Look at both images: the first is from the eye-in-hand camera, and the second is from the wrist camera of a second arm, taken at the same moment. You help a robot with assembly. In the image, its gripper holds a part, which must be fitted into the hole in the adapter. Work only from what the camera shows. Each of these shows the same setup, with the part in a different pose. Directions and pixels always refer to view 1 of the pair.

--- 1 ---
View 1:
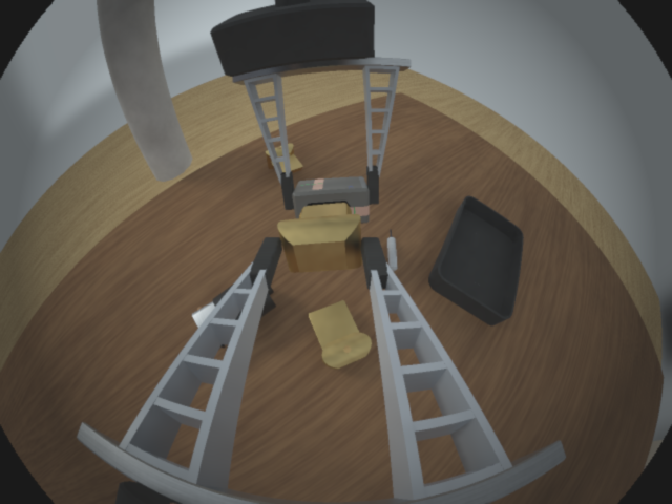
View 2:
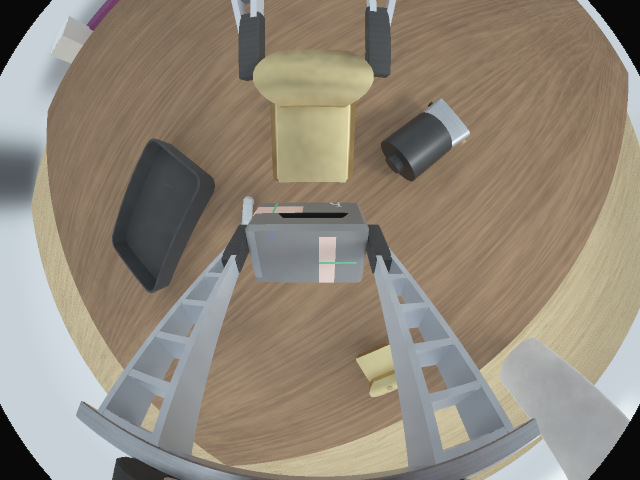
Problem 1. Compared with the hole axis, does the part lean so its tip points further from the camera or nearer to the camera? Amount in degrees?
nearer, 3.1°
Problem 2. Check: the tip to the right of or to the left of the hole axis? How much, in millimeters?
left, 1.2 mm
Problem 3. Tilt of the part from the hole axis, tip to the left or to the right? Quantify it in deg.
right, 0.1°
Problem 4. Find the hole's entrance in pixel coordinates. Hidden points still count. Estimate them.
(327, 205)

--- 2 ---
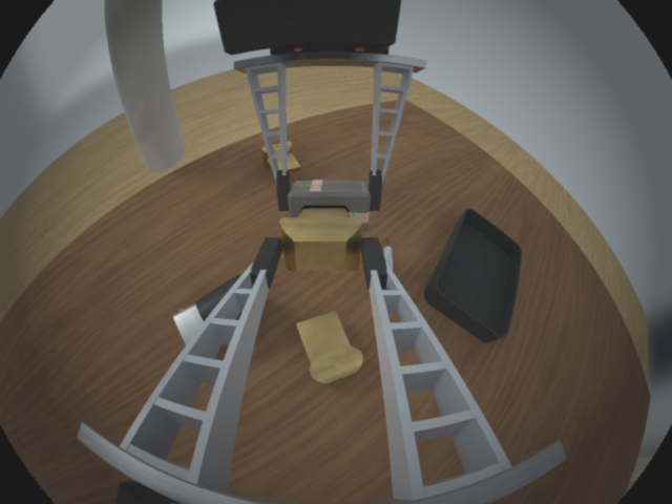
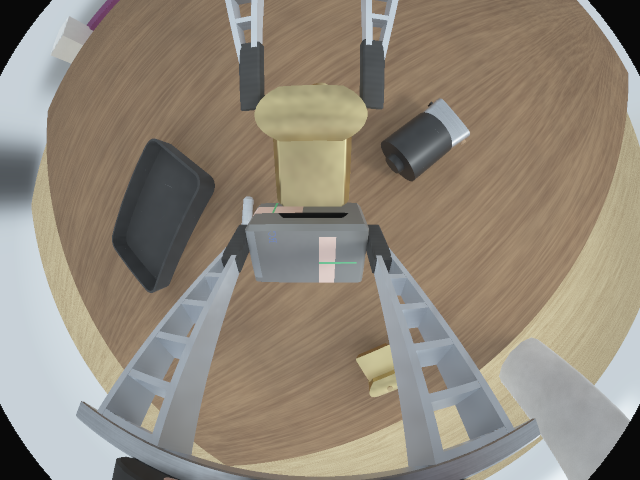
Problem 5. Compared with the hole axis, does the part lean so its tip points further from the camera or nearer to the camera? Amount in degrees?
0.0°
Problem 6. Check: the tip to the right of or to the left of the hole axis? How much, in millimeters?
0.0 mm
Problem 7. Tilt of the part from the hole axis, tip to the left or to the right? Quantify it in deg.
0.0°
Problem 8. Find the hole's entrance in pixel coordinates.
(324, 208)

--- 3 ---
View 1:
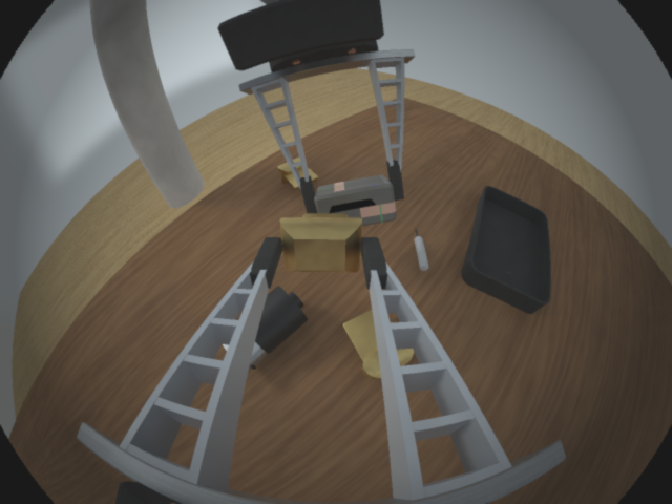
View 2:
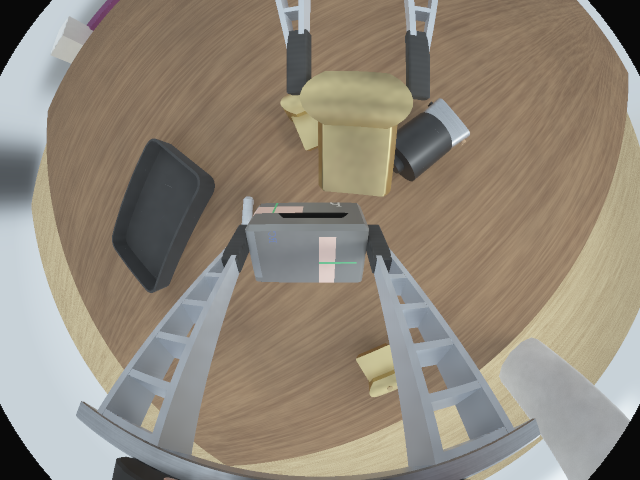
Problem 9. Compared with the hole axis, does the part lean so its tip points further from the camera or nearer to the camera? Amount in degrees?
further, 1.1°
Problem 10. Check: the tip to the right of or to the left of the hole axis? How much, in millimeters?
left, 17.7 mm
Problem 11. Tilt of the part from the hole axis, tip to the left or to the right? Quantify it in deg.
right, 0.1°
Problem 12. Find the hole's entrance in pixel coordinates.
(351, 205)

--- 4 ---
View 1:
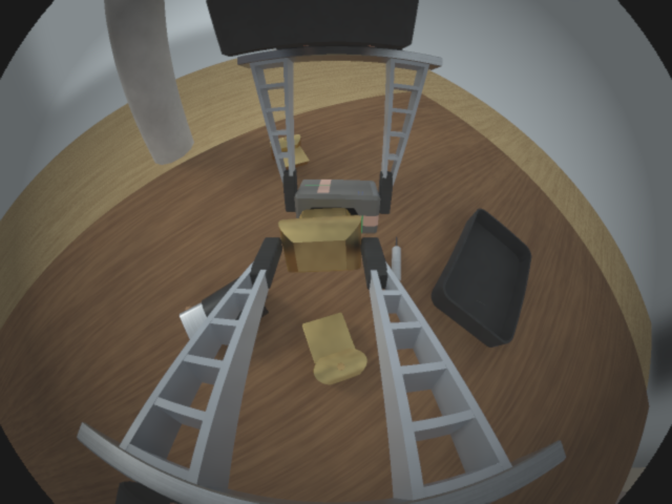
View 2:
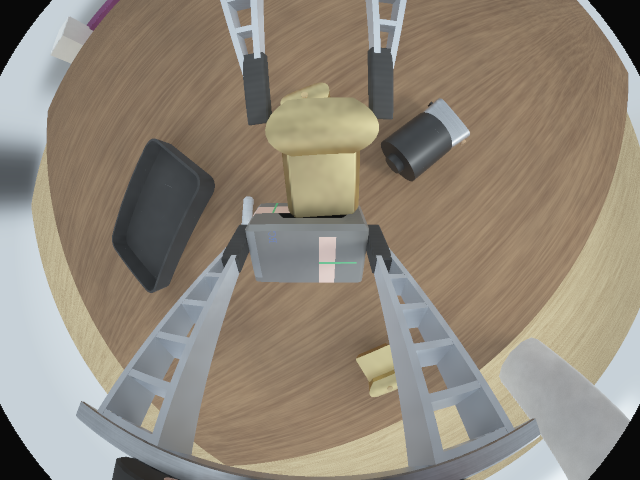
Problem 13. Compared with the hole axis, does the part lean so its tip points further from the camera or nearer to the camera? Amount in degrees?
further, 3.3°
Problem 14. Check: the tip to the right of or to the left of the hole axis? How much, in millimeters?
left, 5.0 mm
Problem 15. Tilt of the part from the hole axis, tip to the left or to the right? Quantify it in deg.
left, 2.1°
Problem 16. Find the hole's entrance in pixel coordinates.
(332, 211)
